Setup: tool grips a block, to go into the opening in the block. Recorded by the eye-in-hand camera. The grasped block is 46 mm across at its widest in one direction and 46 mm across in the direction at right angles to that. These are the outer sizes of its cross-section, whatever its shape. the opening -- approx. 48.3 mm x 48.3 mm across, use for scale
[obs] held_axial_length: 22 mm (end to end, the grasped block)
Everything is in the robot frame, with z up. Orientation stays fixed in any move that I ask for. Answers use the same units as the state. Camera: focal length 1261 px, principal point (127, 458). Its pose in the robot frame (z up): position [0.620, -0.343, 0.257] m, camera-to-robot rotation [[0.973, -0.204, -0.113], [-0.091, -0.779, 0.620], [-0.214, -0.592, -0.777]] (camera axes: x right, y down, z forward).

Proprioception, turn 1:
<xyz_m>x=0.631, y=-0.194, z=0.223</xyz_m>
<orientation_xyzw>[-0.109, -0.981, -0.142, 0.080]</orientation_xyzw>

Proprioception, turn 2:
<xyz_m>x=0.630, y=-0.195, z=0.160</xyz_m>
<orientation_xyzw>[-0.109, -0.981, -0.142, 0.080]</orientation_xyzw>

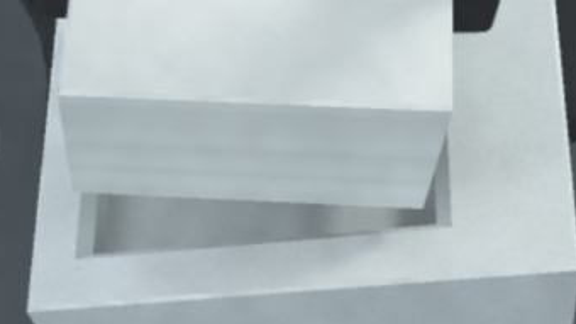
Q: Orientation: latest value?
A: [-0.109, -0.981, -0.142, 0.080]

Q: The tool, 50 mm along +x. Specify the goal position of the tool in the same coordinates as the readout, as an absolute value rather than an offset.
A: x=0.680, y=-0.195, z=0.160

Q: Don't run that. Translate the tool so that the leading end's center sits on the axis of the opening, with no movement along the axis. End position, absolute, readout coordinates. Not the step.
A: x=0.630, y=-0.193, z=0.161
